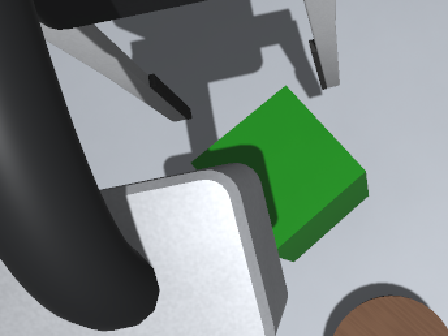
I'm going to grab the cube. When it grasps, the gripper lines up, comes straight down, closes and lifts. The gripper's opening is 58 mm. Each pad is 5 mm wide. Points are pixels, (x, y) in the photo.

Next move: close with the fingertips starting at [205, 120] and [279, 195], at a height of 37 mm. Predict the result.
A finger hits the cube on the way in.
